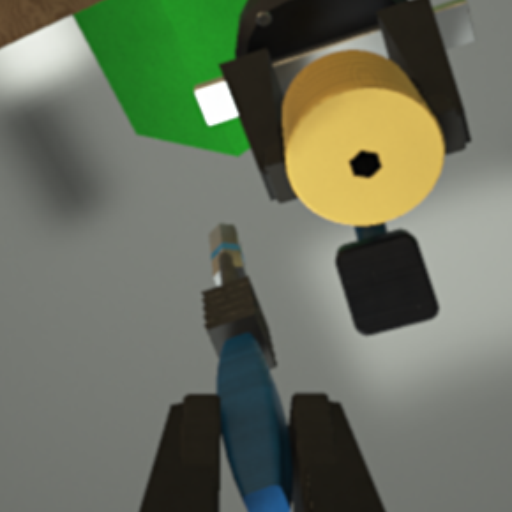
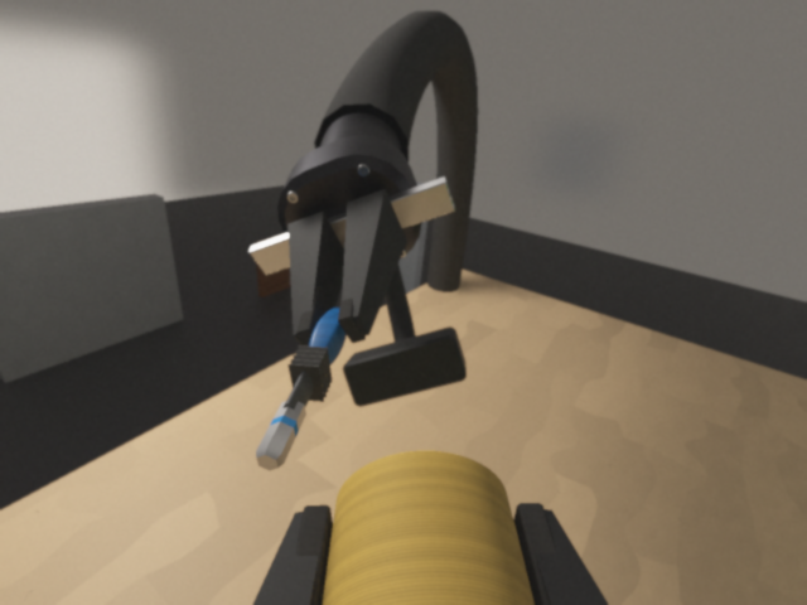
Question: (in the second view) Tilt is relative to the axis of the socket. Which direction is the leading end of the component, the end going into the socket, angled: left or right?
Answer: left

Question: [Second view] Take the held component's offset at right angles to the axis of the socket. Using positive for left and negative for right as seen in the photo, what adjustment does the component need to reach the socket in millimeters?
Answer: -34 mm

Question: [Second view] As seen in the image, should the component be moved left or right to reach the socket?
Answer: Right

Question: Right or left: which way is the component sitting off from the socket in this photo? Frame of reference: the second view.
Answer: left
